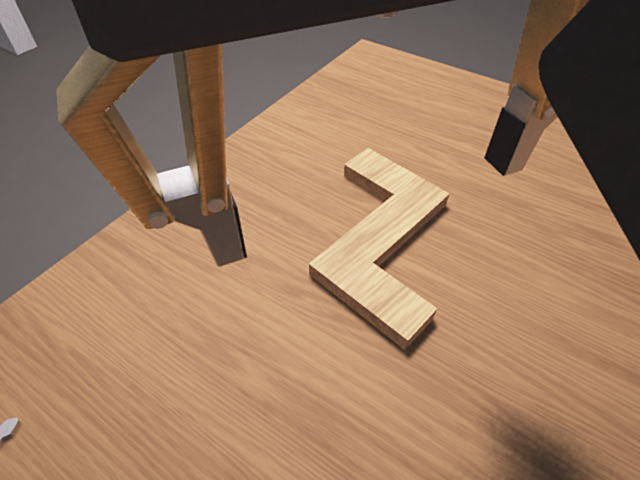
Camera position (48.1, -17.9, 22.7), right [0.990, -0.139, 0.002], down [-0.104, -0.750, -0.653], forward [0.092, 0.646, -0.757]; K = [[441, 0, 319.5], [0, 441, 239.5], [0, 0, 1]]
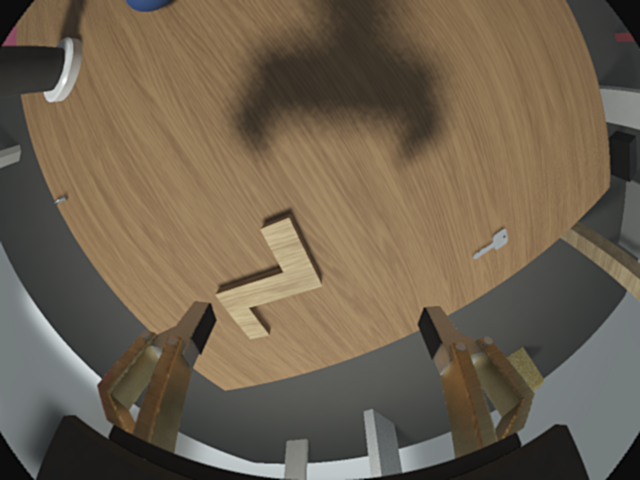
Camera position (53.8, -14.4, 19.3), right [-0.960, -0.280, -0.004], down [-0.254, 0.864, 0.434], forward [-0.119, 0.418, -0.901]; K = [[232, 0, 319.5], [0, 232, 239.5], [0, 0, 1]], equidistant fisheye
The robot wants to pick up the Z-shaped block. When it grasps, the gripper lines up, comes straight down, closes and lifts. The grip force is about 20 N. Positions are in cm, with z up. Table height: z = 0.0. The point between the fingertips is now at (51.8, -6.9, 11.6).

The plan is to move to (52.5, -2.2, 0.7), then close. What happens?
It's held firmly, and lifts cleanly.

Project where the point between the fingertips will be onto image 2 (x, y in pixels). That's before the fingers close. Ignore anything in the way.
(297, 269)

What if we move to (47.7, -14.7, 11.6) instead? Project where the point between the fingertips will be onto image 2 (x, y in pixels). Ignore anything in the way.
(472, 187)

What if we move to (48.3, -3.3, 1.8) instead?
(344, 277)

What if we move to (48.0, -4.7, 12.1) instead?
(372, 364)

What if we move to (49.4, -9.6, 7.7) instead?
(371, 244)

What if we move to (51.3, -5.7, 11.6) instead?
(318, 337)

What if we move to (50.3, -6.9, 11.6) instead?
(347, 324)

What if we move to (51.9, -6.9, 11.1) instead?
(315, 310)

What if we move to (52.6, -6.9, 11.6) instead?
(299, 315)
